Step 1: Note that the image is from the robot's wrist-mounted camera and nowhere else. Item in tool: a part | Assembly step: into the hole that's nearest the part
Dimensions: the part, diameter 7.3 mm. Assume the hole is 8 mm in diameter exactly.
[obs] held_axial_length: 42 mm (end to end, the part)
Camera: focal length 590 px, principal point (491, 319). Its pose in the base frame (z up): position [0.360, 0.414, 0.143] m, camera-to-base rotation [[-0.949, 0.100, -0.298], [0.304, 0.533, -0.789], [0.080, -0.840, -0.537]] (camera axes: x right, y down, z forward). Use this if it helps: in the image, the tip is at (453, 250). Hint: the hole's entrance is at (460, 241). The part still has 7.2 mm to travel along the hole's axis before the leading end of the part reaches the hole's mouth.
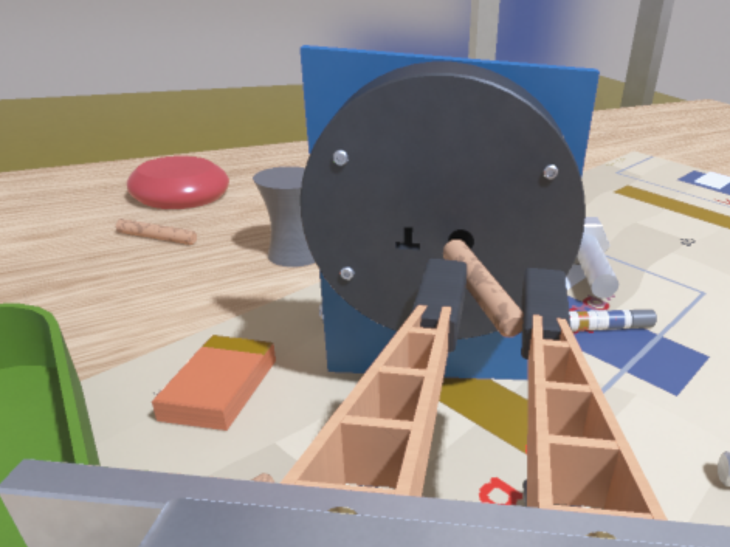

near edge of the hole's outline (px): (461, 229)
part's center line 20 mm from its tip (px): (479, 282)
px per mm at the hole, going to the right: 3.3
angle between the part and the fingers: 26°
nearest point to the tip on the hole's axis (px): (460, 252)
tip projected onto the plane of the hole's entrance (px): (454, 239)

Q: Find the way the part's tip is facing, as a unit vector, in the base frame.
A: [0.09, -1.00, 0.00]

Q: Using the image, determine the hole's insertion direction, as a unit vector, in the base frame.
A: [-0.27, -0.96, 0.00]

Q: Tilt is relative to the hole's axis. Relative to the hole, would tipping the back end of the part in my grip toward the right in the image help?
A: No

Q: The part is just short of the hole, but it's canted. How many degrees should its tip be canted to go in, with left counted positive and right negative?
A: -21°

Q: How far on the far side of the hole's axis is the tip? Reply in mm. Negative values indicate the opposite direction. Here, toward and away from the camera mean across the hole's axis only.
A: -0.6
